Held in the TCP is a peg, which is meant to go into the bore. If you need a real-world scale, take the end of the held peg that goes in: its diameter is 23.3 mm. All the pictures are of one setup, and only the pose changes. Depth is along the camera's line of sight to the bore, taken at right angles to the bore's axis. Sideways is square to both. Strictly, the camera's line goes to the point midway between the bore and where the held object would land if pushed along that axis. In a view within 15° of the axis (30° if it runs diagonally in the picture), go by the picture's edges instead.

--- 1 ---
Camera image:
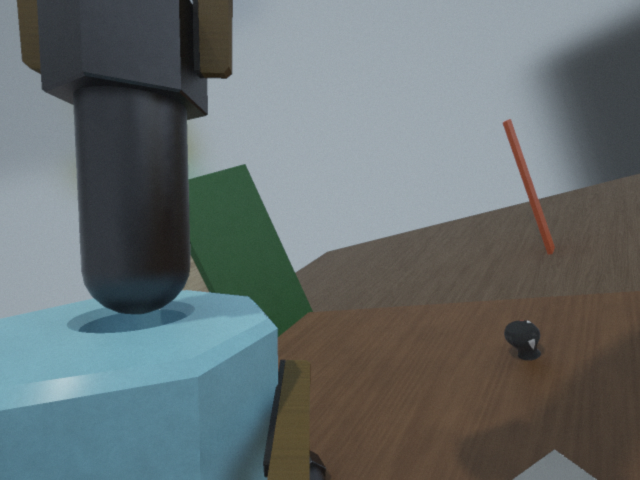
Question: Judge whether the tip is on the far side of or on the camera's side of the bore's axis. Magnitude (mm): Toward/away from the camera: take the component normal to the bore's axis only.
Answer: 1.9 mm to the camera's side
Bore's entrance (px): [136, 314]
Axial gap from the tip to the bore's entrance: 0.9 mm

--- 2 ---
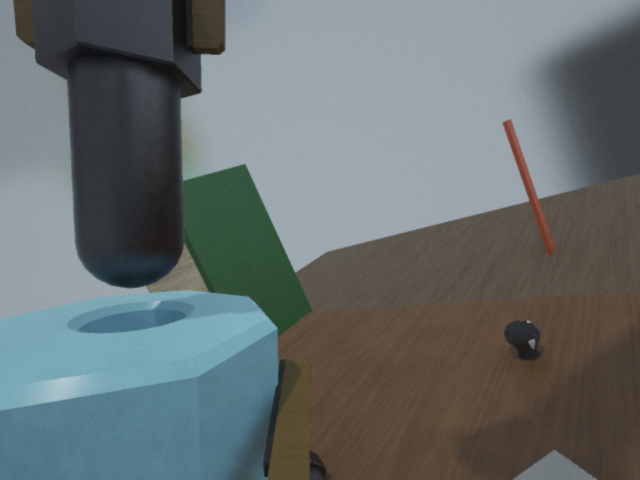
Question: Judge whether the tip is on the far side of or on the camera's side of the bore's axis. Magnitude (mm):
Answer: 0.0 mm
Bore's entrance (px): [136, 314]
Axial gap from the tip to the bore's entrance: 7.1 mm

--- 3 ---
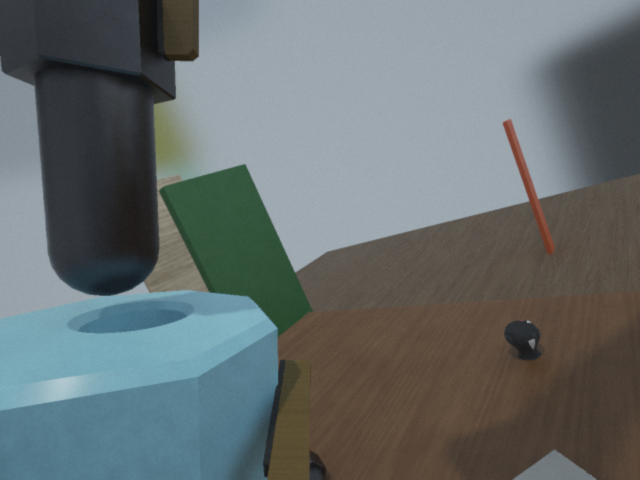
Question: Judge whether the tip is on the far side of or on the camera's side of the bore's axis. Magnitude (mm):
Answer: 4.7 mm to the far side
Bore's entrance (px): [136, 314]
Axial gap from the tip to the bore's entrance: 5.0 mm

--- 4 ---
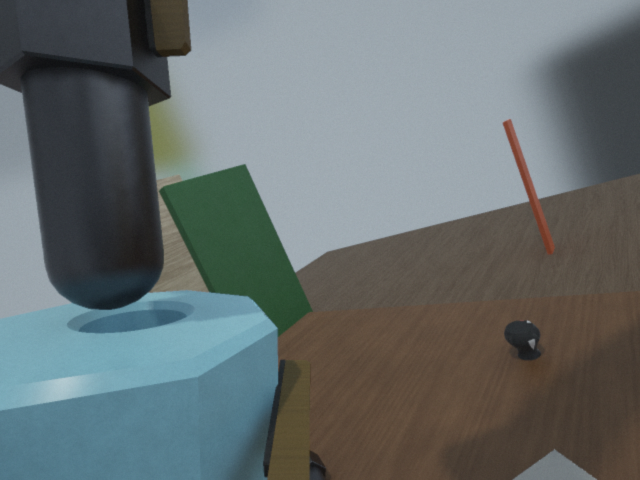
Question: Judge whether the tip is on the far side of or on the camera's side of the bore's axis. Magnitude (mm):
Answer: 2.9 mm to the camera's side
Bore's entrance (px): [136, 314]
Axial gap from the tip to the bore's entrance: 3.1 mm

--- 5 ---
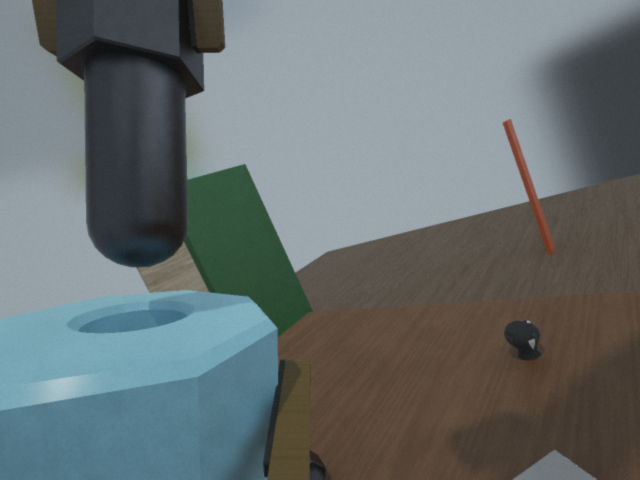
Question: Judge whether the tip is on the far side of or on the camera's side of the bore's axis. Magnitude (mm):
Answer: 3.9 mm to the far side
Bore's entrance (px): [136, 314]
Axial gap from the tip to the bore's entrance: 11.3 mm

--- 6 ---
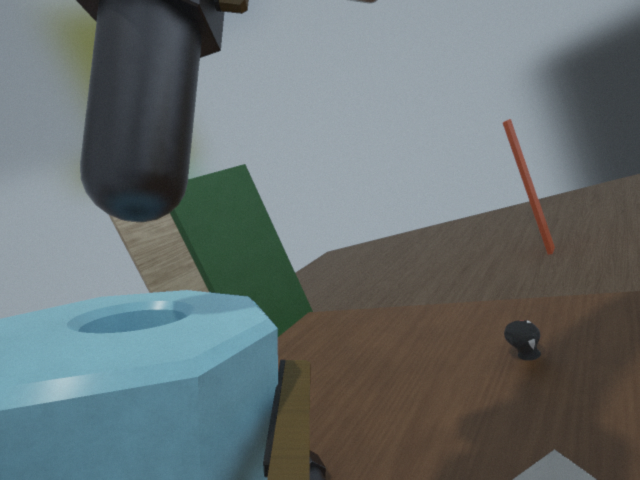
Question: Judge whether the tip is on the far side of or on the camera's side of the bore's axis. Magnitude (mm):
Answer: 0.0 mm
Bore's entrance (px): [136, 314]
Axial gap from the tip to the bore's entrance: 23.3 mm

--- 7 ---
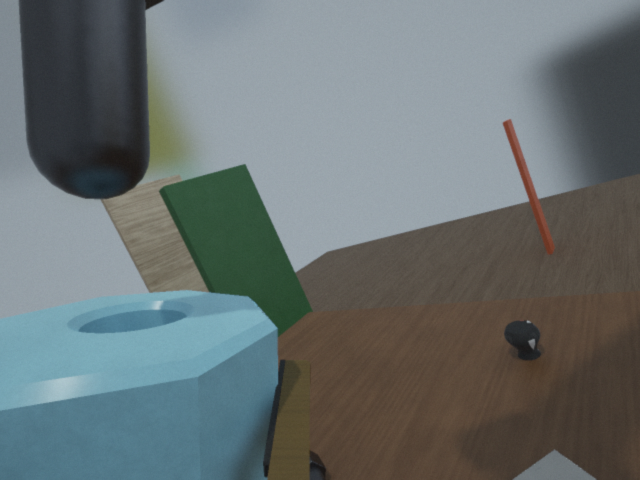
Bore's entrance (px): [136, 314]
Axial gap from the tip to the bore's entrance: 28.5 mm

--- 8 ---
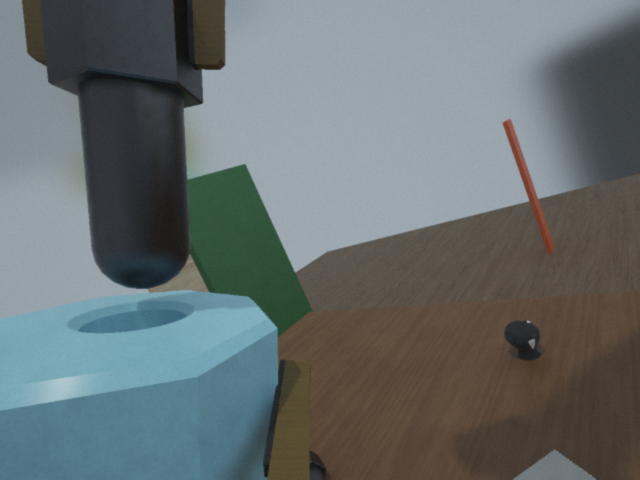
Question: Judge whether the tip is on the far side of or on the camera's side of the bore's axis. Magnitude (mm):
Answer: 7.0 mm to the far side
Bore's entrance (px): [136, 314]
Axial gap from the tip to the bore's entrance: 5.4 mm
